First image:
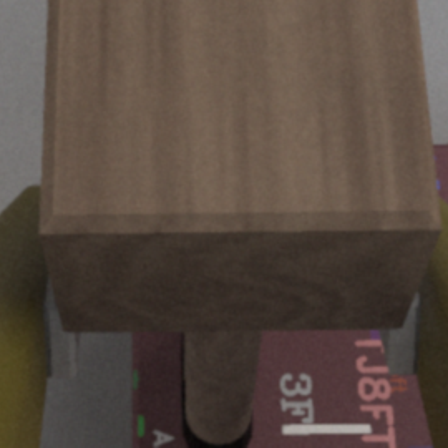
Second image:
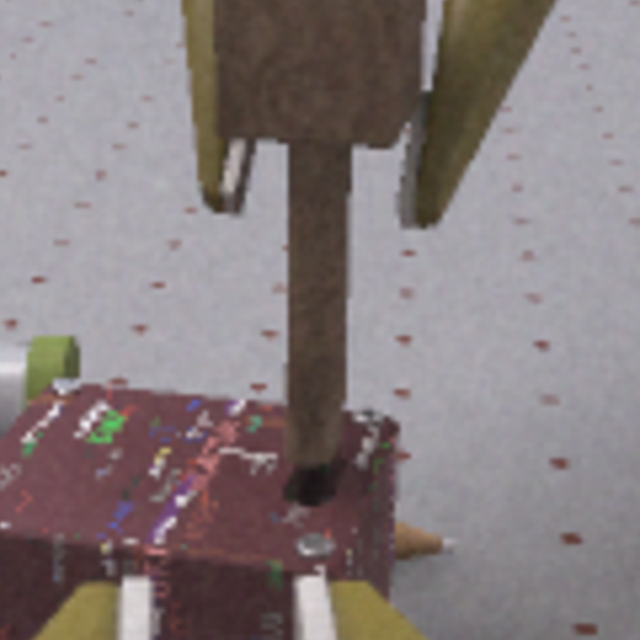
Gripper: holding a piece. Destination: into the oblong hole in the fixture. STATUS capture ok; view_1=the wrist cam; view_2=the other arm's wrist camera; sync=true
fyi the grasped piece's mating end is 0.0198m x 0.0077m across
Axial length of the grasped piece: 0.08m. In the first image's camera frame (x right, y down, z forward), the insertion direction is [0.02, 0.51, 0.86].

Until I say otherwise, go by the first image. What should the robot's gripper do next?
It's lined up and straight, so slide it straight in.
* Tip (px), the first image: [217, 359]
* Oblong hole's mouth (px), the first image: [216, 375]
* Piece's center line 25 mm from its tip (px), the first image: [220, 291]
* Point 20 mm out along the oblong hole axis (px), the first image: [218, 326]
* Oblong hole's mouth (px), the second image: [315, 478]
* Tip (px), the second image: [315, 441]
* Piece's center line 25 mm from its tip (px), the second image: [318, 303]
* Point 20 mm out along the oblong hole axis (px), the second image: [317, 370]
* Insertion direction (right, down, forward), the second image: [0.02, 0.93, 0.37]
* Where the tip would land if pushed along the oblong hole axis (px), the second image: [314, 478]
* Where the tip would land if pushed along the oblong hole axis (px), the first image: [216, 375]

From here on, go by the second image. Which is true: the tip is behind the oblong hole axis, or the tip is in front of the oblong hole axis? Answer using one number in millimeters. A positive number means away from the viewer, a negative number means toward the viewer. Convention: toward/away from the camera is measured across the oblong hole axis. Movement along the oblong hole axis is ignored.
0.0

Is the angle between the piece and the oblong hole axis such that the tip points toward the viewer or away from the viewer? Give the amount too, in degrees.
0°
